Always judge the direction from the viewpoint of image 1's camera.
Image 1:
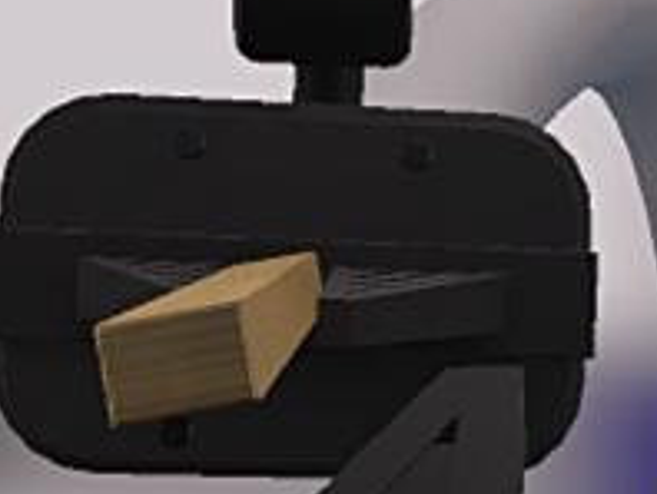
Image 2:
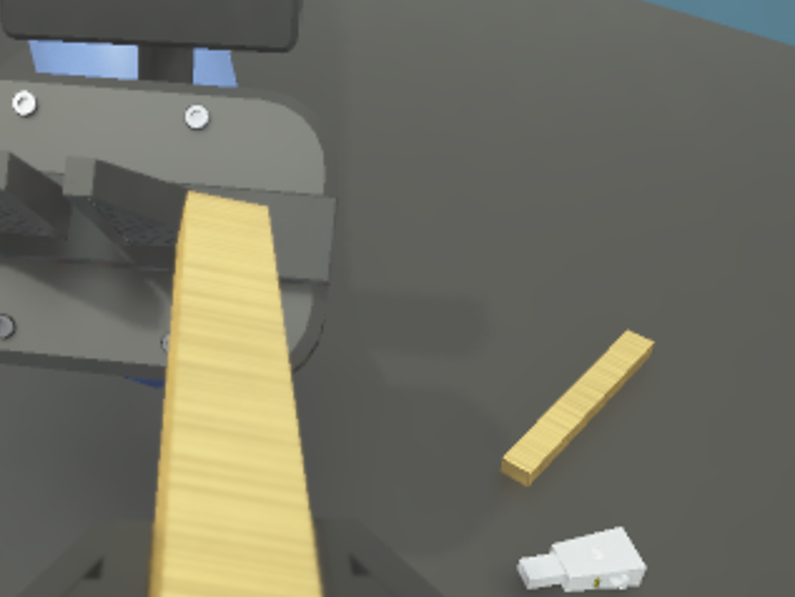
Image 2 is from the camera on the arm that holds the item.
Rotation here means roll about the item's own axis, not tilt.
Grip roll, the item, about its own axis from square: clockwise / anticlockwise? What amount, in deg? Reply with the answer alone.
Anticlockwise, 13°

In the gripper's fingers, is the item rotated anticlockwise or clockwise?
Anticlockwise
